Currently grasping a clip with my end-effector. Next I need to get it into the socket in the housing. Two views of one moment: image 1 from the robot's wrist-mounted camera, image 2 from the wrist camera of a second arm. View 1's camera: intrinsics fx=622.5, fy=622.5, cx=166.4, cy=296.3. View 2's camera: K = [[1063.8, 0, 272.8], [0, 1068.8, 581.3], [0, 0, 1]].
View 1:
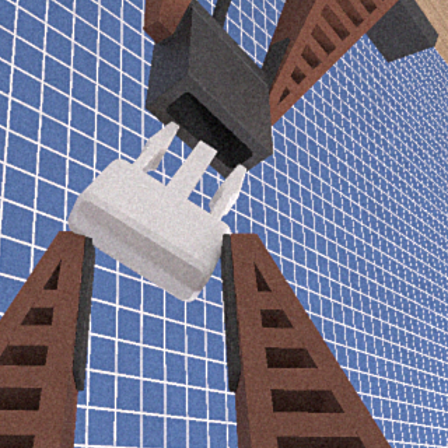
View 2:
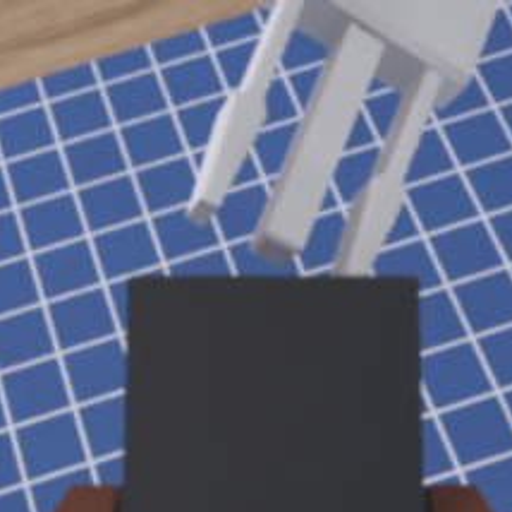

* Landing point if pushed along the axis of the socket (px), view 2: (273, 310)
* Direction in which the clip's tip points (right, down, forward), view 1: [0.30, -0.55, 0.78]
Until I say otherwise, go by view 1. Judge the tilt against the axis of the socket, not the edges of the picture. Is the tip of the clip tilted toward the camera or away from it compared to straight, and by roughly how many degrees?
Away from the camera, 16°
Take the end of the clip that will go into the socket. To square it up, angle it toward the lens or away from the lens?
Toward the lens
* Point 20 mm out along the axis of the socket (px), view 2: (273, 128)
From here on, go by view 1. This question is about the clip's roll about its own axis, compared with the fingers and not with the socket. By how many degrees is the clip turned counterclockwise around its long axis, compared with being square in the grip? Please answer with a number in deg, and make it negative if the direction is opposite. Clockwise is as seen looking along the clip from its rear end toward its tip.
-26
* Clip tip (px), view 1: (202, 156)
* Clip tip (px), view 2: (273, 252)
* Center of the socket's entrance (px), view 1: (210, 132)
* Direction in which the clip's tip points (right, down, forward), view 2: [-0.36, 0.92, -0.14]
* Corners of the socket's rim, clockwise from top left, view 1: (163, 109), (187, 89), (255, 154), (231, 170)
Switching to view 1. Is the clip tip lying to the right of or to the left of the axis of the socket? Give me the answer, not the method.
Left
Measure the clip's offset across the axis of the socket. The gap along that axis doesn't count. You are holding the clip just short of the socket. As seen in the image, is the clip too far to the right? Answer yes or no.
No
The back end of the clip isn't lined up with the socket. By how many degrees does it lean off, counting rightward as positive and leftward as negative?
-14°
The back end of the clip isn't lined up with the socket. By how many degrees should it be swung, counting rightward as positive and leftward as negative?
+14°
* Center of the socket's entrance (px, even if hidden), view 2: (273, 301)
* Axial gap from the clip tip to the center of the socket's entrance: 7 mm
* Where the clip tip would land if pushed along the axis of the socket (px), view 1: (203, 138)
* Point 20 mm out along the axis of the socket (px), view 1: (209, 190)
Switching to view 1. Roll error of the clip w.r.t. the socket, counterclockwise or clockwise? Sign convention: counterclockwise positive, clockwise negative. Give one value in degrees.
21
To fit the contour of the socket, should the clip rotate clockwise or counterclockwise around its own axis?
Clockwise
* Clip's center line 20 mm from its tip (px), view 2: (337, 95)
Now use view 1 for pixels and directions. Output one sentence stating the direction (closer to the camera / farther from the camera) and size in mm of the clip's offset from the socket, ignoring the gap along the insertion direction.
The clip is 2 mm farther from the camera.
